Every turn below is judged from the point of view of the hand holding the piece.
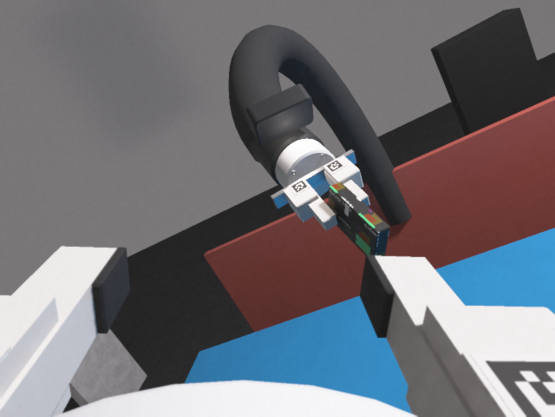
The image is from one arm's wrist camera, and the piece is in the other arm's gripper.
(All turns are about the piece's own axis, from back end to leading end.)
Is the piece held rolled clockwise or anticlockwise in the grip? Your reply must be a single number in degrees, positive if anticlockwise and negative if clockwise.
+16
